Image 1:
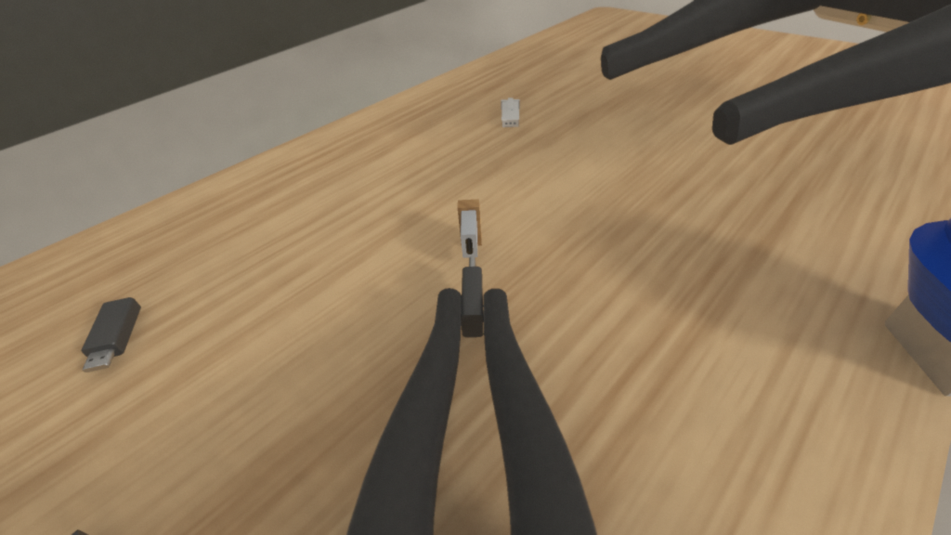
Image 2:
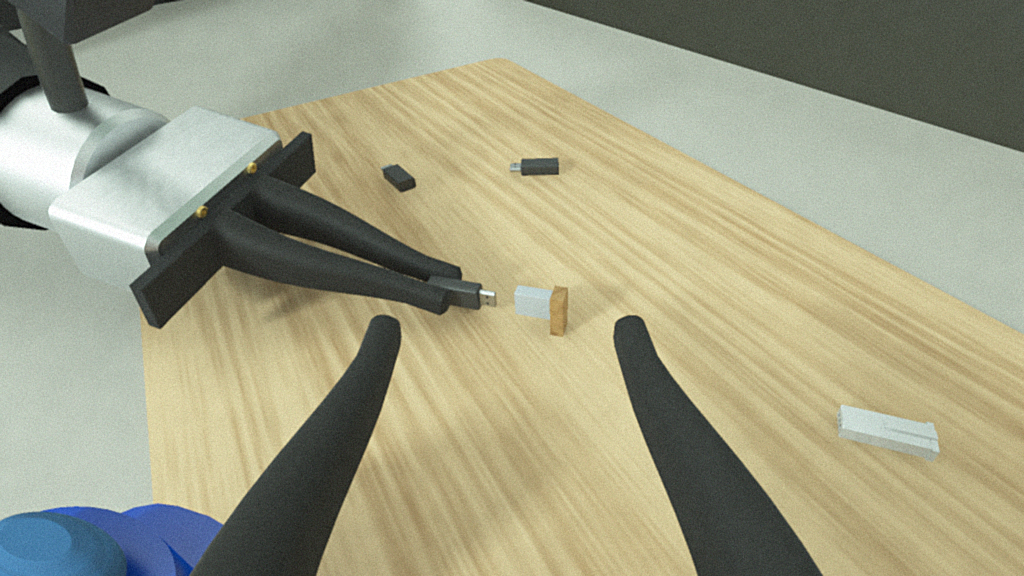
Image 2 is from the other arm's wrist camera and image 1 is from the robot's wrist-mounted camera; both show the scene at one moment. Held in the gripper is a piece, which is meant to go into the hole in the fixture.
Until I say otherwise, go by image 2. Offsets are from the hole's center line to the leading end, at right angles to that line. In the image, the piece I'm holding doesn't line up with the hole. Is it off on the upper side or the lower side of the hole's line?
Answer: lower
